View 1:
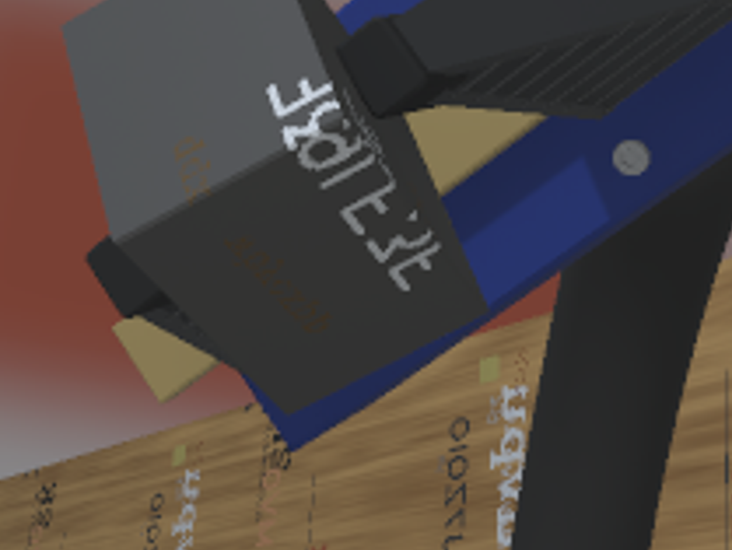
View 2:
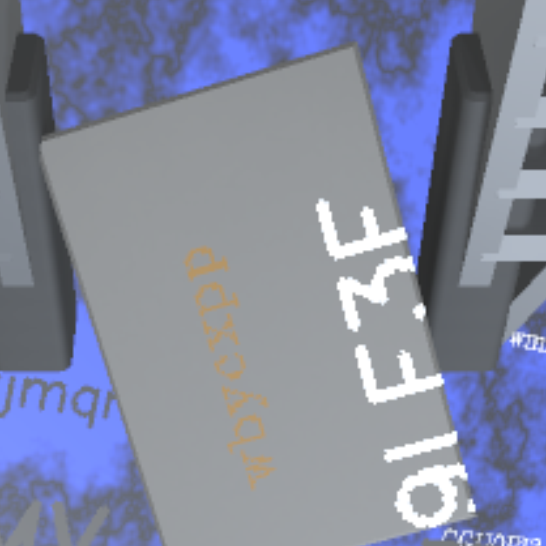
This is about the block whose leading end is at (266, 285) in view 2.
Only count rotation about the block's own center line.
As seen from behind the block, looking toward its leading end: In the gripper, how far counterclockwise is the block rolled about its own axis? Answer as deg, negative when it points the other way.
+16.2
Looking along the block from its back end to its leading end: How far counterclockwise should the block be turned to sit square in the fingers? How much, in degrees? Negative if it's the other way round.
-16.2
